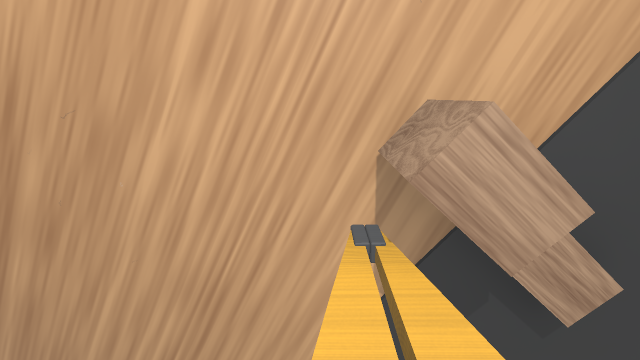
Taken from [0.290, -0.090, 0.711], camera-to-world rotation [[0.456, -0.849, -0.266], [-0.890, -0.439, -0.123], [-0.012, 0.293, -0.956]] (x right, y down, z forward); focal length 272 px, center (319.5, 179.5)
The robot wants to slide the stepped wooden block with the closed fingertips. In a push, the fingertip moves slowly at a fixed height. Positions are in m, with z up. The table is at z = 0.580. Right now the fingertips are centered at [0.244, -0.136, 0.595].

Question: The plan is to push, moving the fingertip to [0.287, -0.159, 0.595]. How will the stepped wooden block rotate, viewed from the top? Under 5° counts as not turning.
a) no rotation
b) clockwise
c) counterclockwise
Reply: b

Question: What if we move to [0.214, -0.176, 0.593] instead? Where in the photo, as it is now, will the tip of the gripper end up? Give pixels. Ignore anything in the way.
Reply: [402, 309]

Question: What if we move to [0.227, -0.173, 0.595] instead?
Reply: [412, 290]
